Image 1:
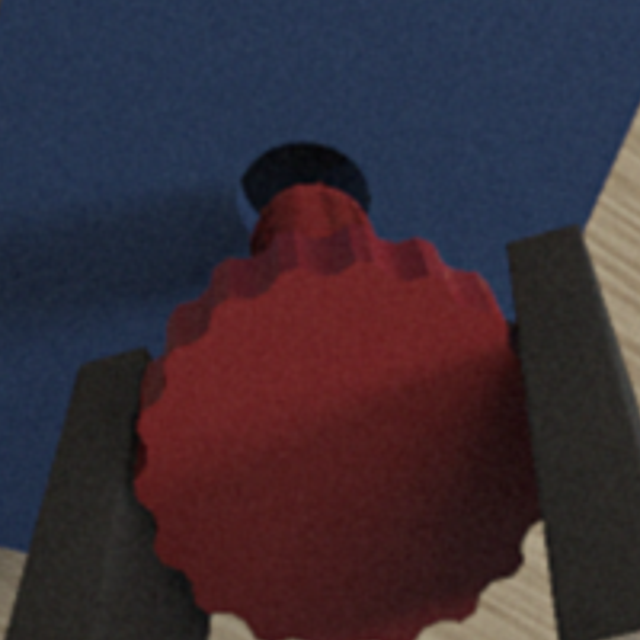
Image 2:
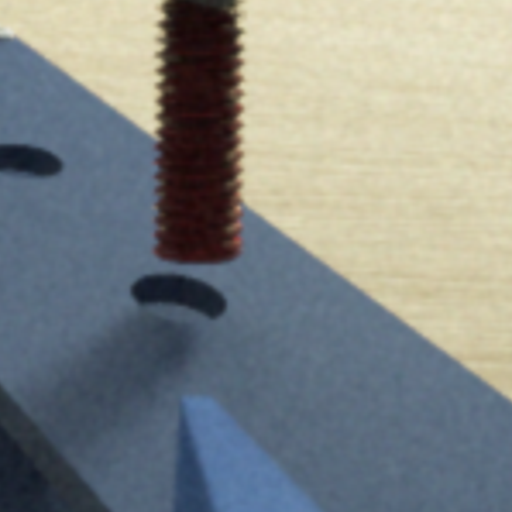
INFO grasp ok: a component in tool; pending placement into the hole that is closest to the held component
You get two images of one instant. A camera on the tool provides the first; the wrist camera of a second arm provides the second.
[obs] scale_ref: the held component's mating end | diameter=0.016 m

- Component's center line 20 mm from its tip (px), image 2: (199, 140)
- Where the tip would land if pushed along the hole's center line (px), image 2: (188, 298)
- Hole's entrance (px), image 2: (178, 297)
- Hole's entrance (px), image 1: (303, 200)
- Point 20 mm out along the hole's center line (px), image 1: (299, 284)
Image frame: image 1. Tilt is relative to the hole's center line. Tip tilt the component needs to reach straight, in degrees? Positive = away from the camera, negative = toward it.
-15.5°
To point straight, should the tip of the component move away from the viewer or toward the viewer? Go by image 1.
toward
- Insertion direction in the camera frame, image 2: [-0.14, 0.86, 0.49]
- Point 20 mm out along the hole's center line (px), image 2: (199, 195)
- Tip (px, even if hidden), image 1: (312, 243)
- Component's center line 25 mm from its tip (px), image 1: (322, 305)
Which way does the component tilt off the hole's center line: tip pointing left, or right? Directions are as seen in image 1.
Left
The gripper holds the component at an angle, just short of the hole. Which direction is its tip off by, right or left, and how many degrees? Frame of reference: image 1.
Left, 3.2 degrees
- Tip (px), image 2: (197, 254)
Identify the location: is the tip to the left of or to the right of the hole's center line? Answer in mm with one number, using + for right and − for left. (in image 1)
1.3
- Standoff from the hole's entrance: 8.7 mm
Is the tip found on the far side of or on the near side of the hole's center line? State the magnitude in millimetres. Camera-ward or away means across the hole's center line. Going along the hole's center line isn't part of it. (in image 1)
1.2 mm to the far side
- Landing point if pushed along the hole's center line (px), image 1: (313, 208)
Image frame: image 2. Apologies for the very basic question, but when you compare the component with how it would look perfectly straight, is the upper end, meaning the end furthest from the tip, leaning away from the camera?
Yes
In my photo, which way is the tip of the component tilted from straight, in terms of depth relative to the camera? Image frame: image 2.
Toward the camera
